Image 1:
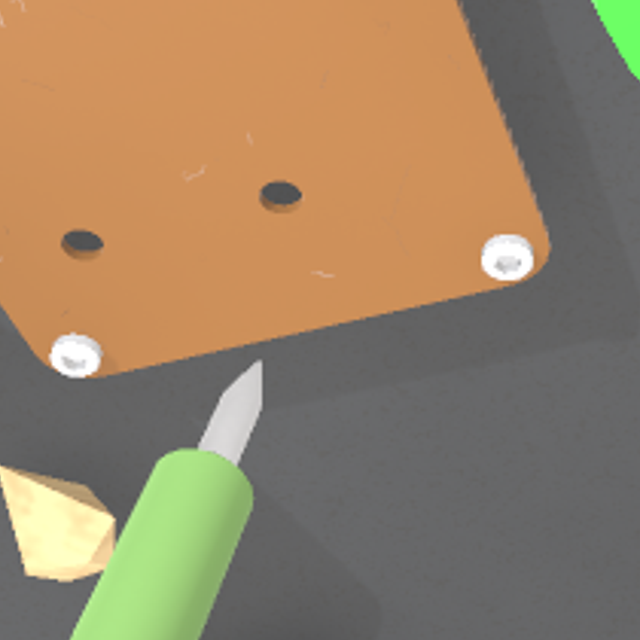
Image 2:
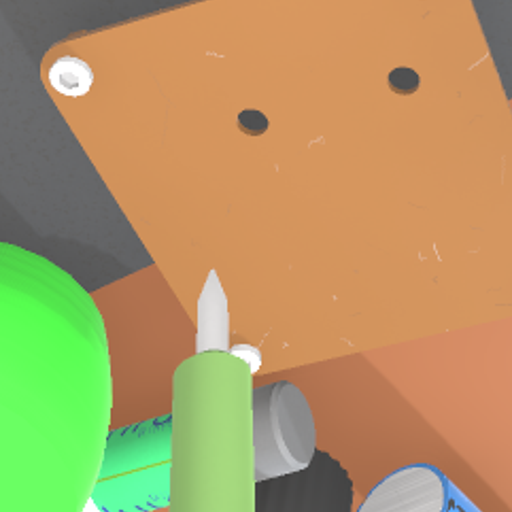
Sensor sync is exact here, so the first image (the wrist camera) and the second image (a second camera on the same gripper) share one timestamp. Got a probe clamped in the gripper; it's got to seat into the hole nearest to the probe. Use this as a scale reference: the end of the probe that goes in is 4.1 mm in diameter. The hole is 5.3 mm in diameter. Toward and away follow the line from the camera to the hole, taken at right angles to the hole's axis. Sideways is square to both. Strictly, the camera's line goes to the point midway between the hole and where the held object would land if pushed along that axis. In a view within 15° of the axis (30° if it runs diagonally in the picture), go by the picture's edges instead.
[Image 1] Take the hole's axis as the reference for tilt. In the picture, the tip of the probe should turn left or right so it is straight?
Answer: left
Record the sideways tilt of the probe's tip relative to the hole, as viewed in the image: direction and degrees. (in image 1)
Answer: Right, 11°
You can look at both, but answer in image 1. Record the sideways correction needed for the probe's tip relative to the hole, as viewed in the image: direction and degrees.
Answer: Left, 11°
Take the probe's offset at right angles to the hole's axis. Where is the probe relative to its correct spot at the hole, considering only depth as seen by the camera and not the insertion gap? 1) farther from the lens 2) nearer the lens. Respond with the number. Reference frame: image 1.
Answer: 2
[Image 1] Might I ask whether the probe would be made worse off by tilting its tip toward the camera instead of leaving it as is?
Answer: No
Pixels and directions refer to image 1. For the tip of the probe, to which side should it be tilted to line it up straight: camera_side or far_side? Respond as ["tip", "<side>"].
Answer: ["tip", "camera_side"]
